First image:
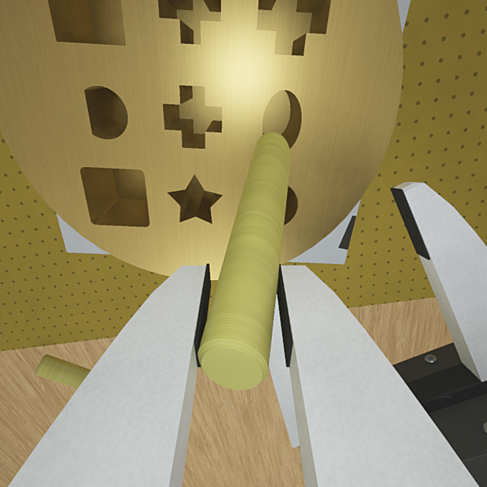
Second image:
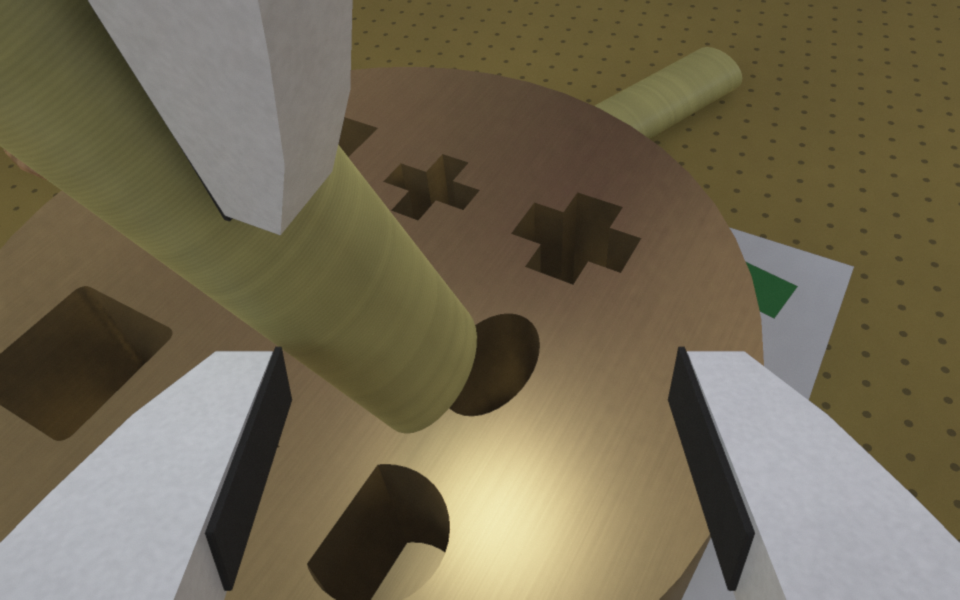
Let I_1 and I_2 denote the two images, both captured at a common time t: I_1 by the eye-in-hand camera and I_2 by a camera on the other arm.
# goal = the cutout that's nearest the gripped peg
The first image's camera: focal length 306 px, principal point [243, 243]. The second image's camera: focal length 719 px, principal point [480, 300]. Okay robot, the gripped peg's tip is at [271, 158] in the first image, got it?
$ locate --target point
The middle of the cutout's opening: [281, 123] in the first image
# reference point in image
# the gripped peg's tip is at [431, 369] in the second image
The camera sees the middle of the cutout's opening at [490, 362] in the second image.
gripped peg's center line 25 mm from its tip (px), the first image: [265, 194]
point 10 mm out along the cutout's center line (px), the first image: [284, 126]
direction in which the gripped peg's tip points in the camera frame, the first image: [0.16, -0.71, 0.69]
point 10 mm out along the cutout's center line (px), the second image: [487, 330]
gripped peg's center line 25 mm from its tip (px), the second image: [365, 304]
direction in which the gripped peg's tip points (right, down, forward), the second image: [0.33, 0.46, 0.82]
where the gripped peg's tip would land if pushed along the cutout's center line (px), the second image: [438, 403]
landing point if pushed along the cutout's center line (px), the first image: [269, 152]
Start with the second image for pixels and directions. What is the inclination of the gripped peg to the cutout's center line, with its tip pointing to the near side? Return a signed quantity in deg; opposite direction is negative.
-8
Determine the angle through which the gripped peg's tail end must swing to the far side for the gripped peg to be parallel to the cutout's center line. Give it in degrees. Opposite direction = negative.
8
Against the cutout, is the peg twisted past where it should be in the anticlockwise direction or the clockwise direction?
anticlockwise
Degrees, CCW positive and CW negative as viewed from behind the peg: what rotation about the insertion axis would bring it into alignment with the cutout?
-3°
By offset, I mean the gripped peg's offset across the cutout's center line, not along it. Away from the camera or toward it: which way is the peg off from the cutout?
toward
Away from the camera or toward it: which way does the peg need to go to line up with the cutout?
away
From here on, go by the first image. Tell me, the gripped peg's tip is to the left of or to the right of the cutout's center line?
left
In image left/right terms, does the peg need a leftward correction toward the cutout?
No
